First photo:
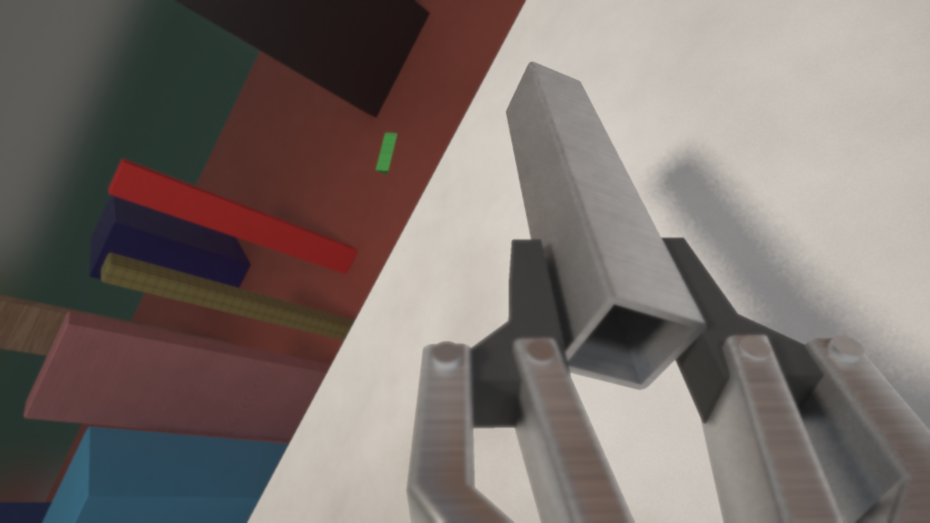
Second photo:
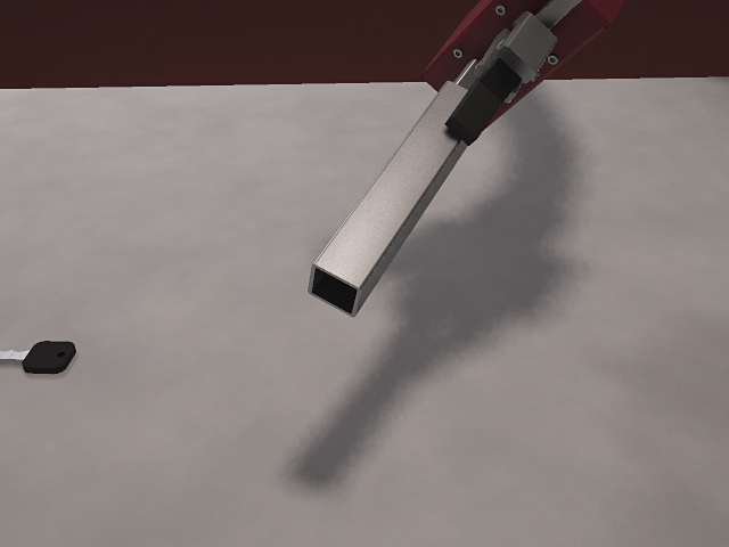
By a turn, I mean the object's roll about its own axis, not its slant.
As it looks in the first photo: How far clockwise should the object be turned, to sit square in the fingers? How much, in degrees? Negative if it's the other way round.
-22
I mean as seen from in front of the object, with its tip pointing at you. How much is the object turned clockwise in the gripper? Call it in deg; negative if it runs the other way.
-22
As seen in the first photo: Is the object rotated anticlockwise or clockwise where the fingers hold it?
Clockwise
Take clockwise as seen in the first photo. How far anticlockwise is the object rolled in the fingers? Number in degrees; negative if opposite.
-22
